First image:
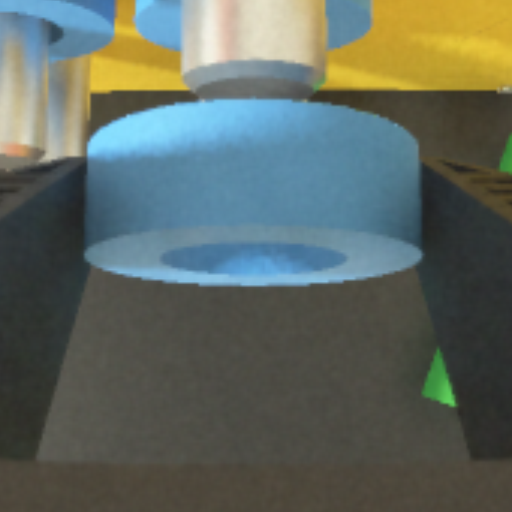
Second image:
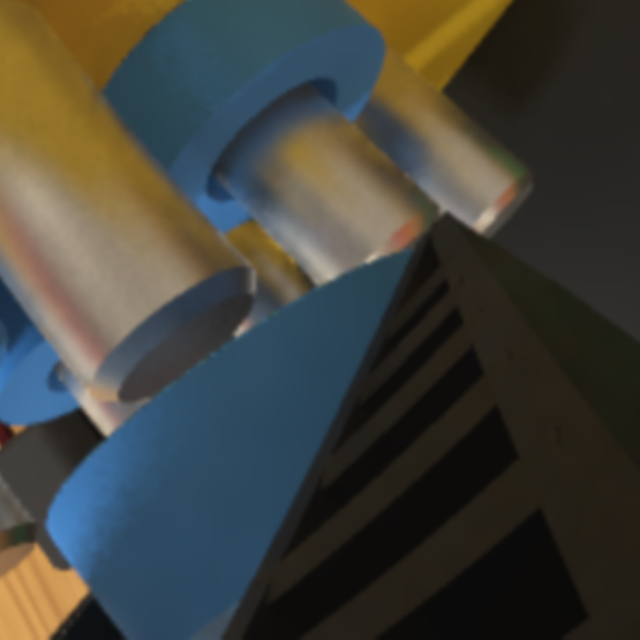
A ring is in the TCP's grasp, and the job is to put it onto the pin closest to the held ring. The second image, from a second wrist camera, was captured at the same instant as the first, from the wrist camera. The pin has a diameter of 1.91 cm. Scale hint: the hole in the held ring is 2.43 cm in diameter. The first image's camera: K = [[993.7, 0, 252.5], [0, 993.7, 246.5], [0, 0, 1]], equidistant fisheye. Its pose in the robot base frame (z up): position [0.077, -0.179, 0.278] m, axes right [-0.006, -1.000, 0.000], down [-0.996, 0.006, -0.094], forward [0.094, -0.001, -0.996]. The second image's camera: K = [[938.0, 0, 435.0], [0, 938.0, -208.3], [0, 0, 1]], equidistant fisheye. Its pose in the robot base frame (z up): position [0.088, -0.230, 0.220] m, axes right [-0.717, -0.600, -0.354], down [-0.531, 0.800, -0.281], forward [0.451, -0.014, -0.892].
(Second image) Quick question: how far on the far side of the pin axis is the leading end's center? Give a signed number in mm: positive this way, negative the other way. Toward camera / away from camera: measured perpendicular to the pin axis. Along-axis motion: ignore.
1.8

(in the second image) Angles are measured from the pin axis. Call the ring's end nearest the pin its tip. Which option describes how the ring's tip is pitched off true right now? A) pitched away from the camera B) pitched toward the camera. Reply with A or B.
A

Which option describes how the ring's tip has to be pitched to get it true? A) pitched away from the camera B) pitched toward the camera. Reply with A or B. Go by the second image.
B

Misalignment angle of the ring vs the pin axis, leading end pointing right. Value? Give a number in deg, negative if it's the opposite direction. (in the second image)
3

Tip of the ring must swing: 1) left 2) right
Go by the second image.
1

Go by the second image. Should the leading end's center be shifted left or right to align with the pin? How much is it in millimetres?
left, 1.1 mm
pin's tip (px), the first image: [254, 92]
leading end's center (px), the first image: [253, 152]
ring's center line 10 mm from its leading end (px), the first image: [253, 226]
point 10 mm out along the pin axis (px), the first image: [255, 167]
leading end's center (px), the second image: [257, 408]
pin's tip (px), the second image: [187, 350]
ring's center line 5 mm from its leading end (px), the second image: [293, 450]
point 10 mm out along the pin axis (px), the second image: [264, 433]
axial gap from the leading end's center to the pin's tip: 7.6 mm
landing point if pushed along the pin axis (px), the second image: [200, 346]
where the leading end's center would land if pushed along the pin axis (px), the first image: [252, 96]
